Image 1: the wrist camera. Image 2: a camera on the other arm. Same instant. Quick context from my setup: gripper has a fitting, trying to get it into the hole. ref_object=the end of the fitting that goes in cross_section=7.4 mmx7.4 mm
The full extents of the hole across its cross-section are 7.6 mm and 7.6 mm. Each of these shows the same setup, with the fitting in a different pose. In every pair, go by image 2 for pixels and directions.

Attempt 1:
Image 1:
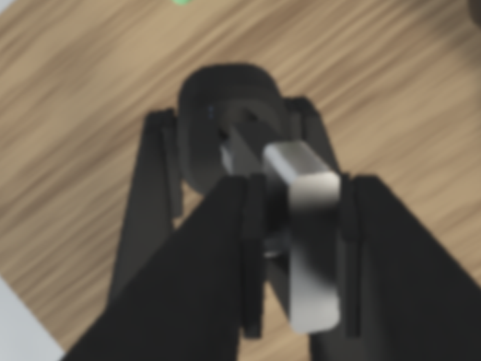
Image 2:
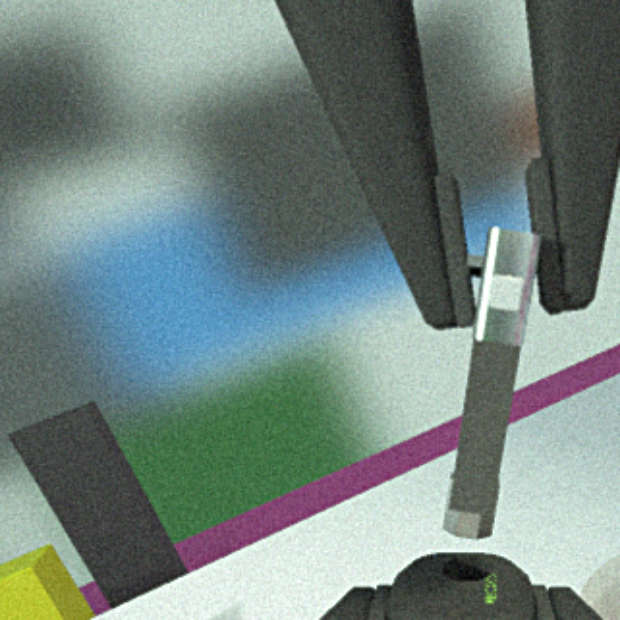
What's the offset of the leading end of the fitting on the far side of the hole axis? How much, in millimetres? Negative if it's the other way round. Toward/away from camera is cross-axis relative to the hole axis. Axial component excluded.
-1
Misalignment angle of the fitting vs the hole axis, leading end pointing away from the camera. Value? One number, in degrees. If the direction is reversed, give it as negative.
-5
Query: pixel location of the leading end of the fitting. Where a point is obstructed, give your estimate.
(467, 529)
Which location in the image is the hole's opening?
(467, 568)
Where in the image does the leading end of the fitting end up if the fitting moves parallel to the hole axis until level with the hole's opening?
(467, 573)

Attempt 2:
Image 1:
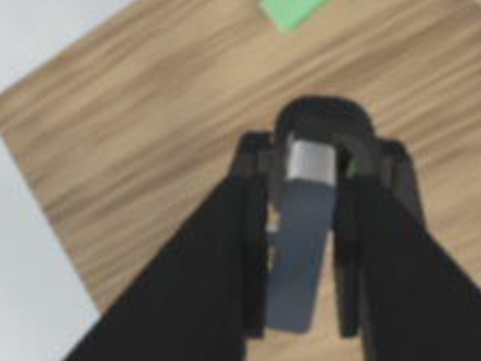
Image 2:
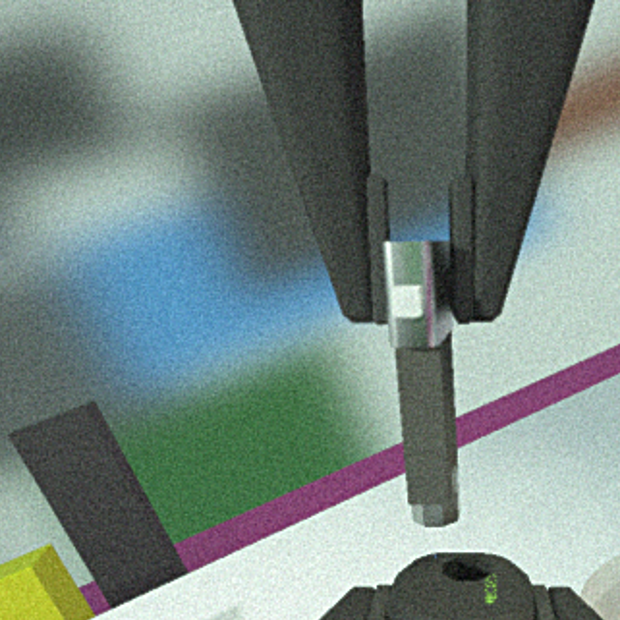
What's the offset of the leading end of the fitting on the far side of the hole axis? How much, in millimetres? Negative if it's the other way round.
6
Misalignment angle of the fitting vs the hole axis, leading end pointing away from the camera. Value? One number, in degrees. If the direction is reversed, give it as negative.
-2
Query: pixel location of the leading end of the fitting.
(436, 518)
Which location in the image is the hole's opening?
(467, 568)
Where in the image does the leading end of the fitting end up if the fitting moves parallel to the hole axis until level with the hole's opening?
(437, 552)

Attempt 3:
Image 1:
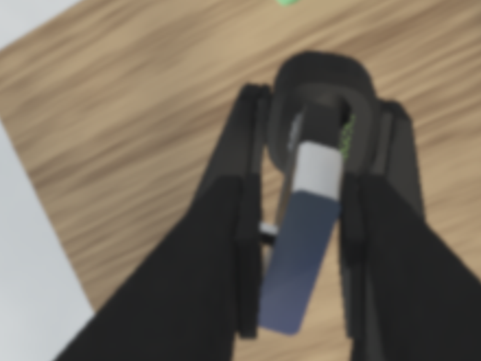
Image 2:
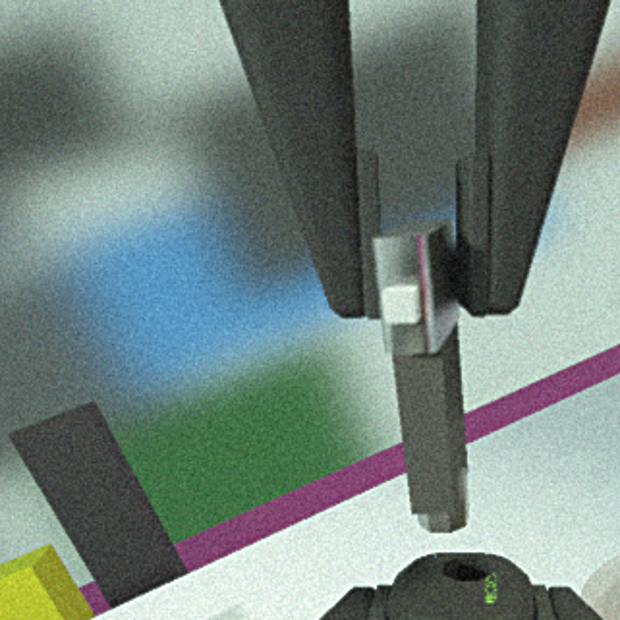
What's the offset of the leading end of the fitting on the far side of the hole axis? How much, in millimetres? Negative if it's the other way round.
0
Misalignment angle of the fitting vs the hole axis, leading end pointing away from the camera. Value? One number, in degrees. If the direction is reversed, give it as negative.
4
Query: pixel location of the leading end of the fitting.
(444, 521)
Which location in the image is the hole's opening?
(467, 568)
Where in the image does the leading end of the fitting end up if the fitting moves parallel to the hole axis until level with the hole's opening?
(444, 569)

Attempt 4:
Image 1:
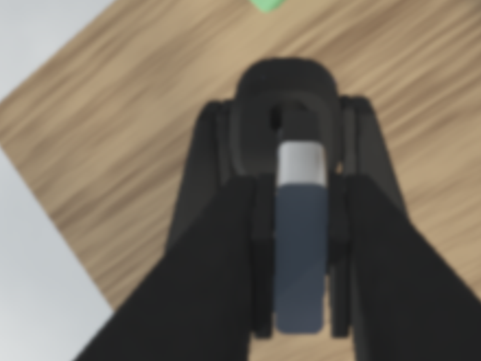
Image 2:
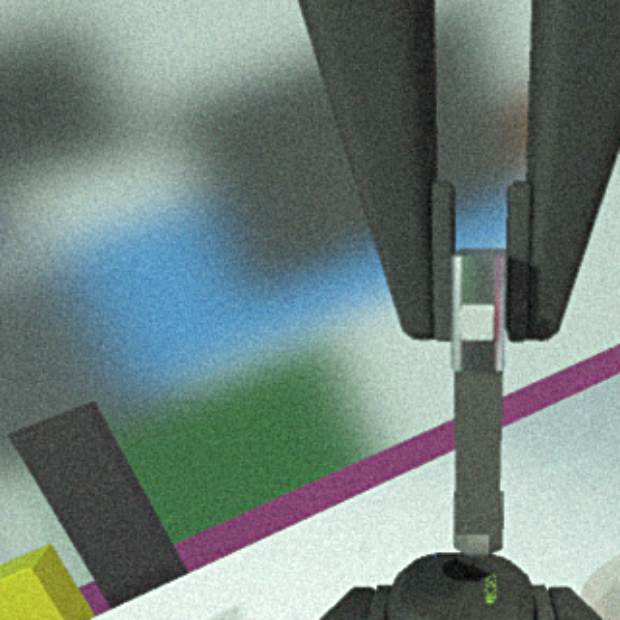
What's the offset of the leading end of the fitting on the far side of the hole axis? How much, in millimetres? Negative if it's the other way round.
-2
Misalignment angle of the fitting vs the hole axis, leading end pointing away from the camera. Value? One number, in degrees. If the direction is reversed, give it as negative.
0
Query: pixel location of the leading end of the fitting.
(478, 544)
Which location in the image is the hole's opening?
(467, 568)
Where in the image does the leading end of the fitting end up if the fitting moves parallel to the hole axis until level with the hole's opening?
(478, 574)

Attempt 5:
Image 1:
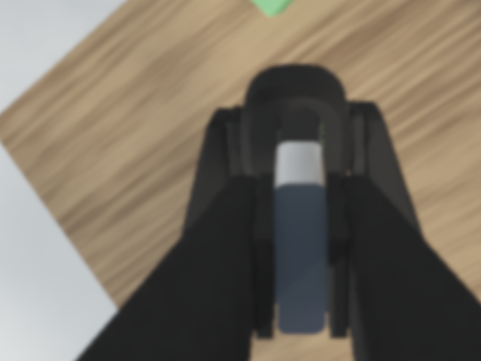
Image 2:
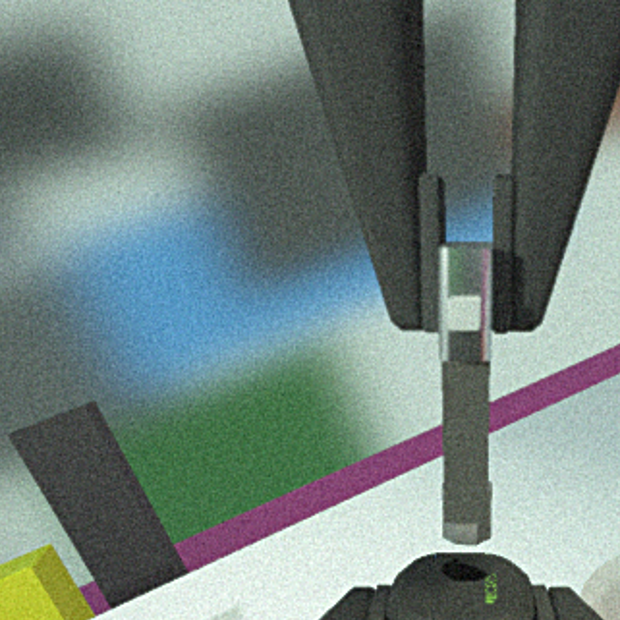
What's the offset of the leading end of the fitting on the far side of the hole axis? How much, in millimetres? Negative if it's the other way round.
0
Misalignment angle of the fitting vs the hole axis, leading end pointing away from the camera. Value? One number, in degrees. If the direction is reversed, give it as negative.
0
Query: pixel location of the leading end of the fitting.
(467, 534)
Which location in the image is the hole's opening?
(467, 568)
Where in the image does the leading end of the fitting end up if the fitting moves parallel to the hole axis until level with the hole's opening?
(467, 568)

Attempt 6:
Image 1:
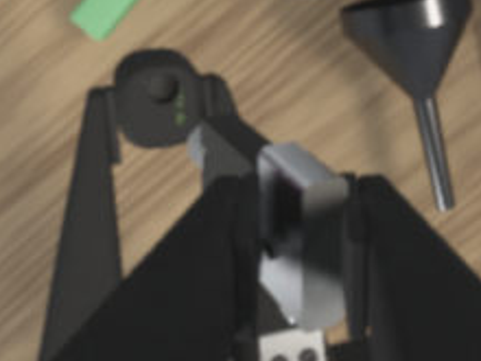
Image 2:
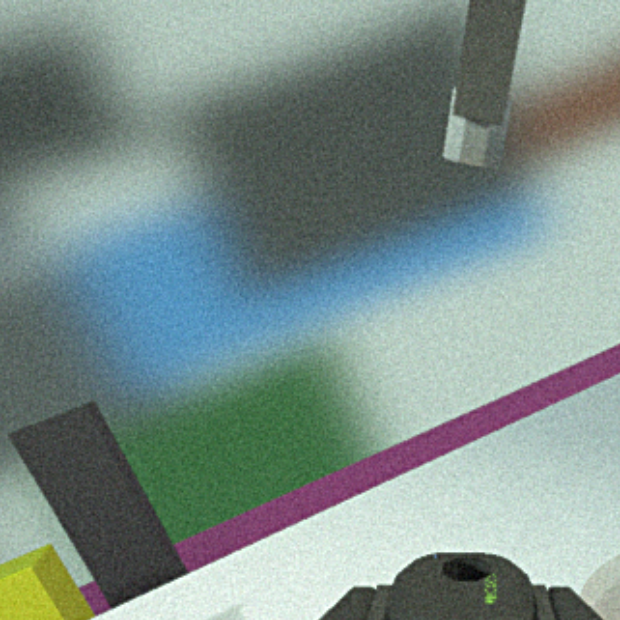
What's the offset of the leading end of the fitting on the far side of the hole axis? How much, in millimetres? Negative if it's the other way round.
3
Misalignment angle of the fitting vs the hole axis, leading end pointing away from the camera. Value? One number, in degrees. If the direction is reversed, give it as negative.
6
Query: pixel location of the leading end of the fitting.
(471, 163)
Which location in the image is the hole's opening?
(467, 568)
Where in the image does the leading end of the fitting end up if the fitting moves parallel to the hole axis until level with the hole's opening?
(470, 558)
